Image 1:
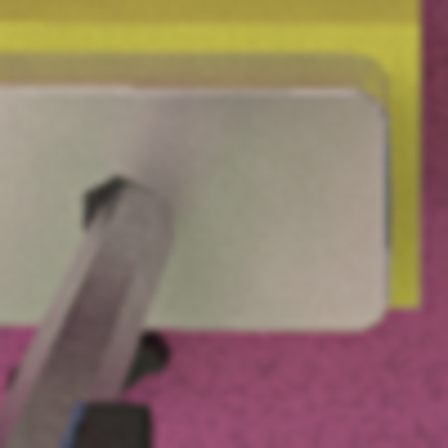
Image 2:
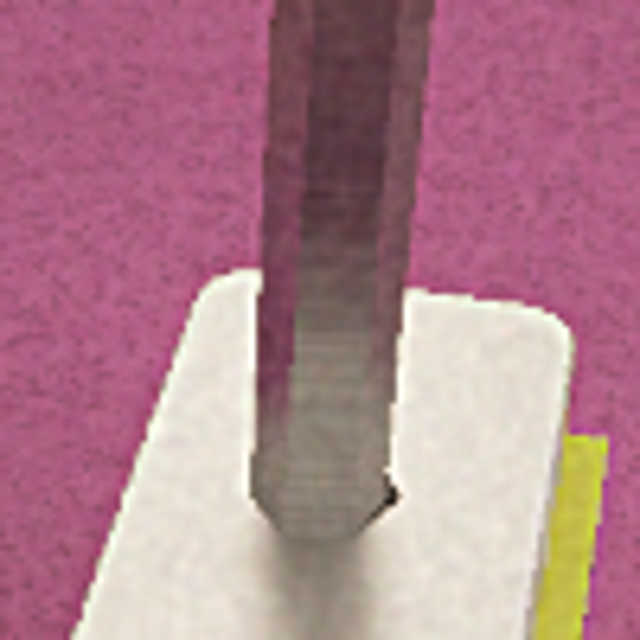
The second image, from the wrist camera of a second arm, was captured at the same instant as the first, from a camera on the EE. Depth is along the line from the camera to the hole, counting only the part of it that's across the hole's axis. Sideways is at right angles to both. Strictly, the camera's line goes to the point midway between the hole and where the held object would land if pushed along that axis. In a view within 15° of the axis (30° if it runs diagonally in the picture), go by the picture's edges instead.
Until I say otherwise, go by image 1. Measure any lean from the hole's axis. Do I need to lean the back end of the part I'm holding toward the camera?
No.
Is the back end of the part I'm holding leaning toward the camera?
Yes.
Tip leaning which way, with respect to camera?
Away from the camera.
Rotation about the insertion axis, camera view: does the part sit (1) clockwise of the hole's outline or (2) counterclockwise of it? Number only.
2
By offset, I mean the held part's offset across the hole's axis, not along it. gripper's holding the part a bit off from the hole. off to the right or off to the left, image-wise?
to the right
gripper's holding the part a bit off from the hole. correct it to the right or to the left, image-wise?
to the left
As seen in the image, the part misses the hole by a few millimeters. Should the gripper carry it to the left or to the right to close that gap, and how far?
To the left, 2.3 mm
